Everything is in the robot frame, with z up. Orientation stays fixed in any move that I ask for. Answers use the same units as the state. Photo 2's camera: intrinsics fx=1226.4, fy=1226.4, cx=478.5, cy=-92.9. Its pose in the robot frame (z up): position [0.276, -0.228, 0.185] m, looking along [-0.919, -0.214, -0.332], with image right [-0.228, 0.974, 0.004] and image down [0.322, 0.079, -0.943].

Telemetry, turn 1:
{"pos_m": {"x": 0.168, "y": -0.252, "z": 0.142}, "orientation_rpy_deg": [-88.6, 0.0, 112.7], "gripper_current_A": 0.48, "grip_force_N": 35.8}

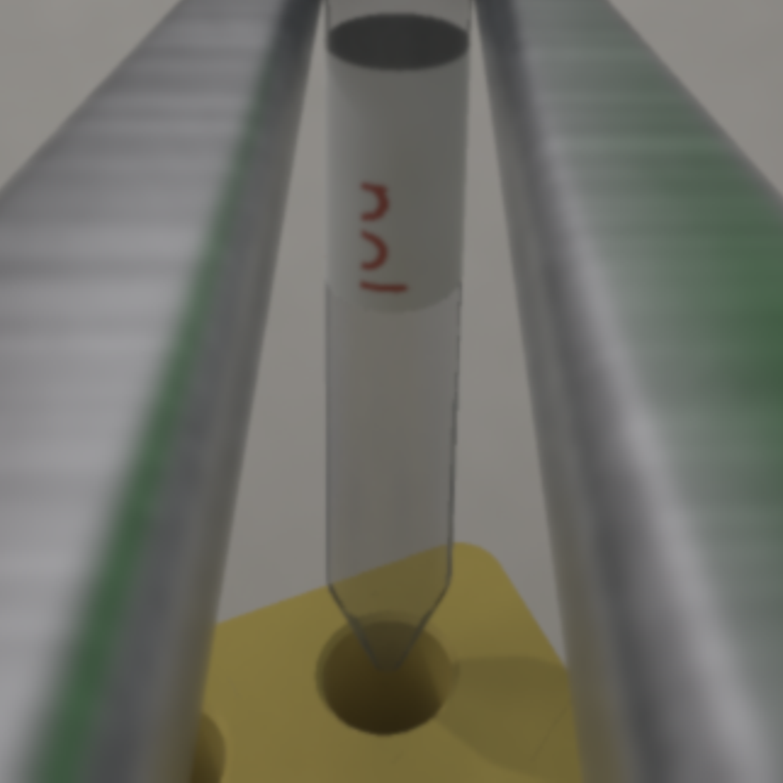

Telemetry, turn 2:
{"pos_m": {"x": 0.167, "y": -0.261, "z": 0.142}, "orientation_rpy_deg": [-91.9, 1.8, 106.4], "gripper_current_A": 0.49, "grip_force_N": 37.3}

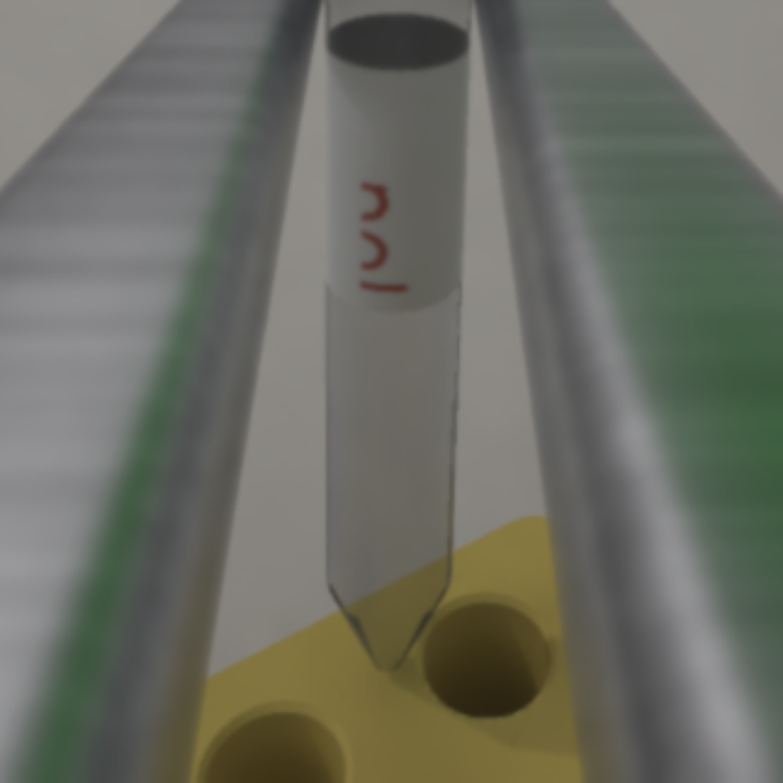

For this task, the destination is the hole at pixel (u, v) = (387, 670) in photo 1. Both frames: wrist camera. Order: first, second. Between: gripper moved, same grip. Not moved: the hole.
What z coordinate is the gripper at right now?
0.142
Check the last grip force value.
37.3 N
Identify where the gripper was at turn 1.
{"x": 0.168, "y": -0.252, "z": 0.142}
